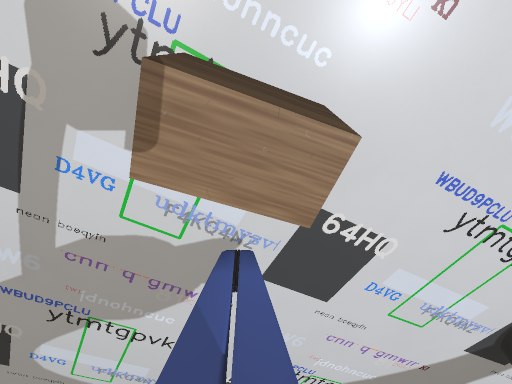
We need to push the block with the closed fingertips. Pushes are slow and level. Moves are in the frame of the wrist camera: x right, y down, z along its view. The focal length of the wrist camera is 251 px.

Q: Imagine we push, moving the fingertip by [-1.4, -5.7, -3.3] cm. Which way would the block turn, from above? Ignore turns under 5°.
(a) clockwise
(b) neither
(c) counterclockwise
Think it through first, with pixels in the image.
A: The push goes from [237, 252] to [198, 132].
In the image, it goes mostly up.
The center of mass is at [243, 135]. Projected to the push's height, it's at [244, 128].
The push's line passes left of the center of mass.
Pushing up, left of the center of mass, turns it clockwise.
Answer: a
